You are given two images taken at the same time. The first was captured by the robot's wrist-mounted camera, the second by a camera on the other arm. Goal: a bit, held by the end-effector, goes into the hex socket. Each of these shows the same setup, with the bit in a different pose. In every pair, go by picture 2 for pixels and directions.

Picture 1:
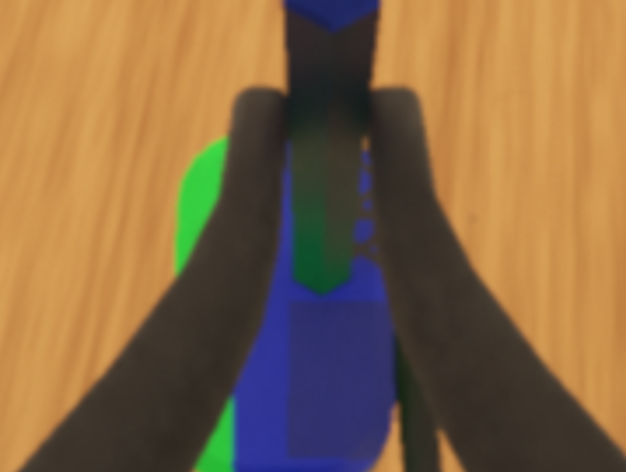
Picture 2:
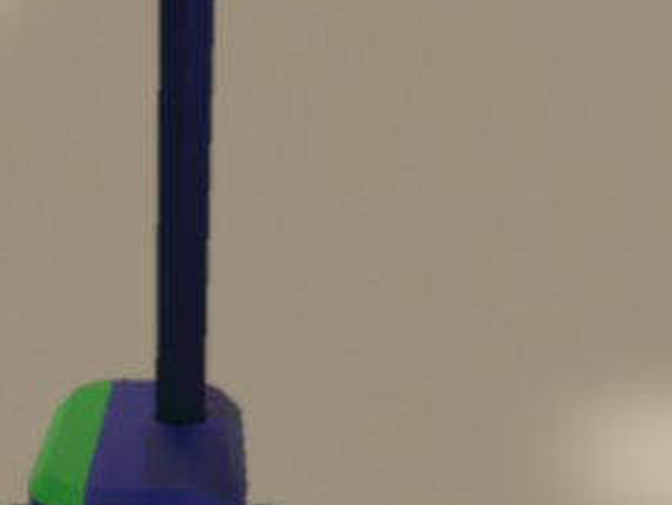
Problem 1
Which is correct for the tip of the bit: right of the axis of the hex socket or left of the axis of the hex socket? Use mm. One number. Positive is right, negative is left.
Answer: 0
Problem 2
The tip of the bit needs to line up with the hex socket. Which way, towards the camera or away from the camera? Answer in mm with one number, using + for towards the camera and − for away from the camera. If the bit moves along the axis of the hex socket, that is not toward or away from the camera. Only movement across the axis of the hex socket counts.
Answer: 0
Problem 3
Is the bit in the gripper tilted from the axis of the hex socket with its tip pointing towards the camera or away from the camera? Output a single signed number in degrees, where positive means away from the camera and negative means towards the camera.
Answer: 0
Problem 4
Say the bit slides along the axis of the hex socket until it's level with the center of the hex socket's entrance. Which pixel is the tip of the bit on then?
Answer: (180, 416)
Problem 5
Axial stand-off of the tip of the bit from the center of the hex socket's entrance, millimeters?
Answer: 0 mm

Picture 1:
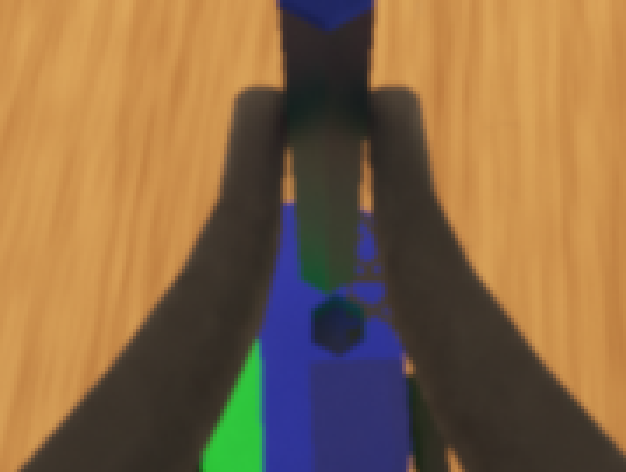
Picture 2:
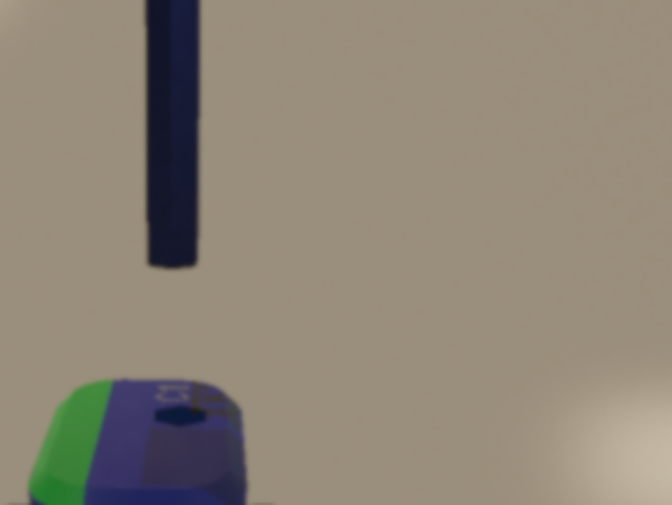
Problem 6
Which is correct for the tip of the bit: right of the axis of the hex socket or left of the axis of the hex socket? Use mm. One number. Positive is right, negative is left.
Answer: -1
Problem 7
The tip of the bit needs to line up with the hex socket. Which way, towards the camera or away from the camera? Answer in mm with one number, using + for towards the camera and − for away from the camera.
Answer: 3
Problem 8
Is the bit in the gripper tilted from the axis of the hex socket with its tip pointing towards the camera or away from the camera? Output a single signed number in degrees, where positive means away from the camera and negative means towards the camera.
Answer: 0
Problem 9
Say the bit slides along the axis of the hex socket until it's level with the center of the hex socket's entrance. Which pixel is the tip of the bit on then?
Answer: (172, 405)
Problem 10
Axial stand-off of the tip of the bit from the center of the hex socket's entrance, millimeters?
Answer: 16 mm

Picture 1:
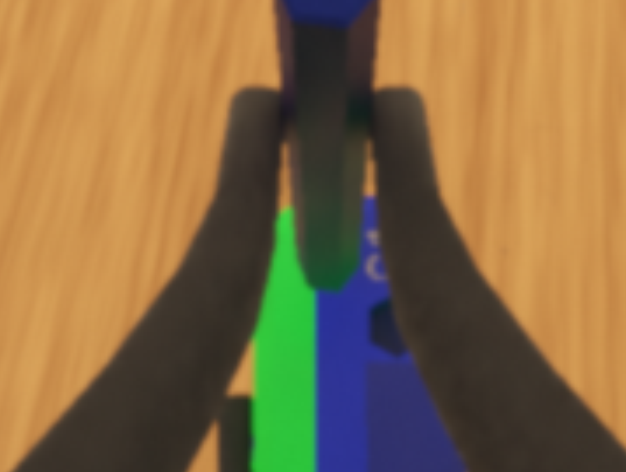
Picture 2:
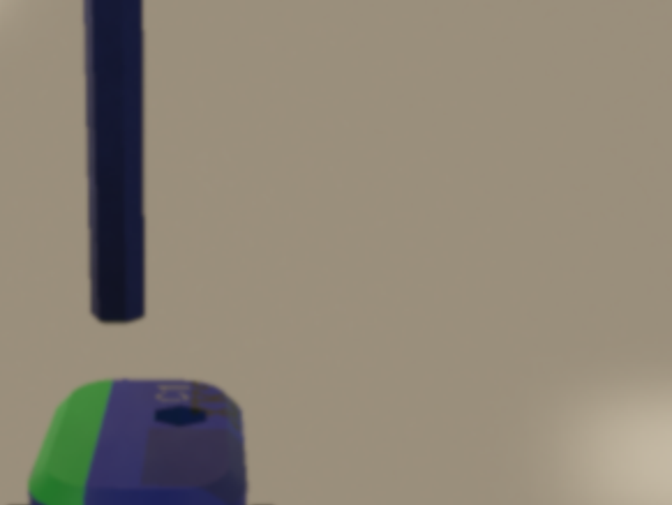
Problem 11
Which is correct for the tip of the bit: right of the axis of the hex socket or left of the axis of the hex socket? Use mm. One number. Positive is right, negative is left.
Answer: -7
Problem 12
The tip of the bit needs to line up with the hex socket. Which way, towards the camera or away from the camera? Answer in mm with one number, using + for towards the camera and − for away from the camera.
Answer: 5
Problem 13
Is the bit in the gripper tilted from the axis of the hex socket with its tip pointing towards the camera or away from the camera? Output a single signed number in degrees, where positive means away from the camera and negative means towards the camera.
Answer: 0
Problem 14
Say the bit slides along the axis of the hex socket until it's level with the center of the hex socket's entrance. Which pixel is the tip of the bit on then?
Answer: (119, 401)
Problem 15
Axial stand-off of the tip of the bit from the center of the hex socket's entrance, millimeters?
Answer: 10 mm
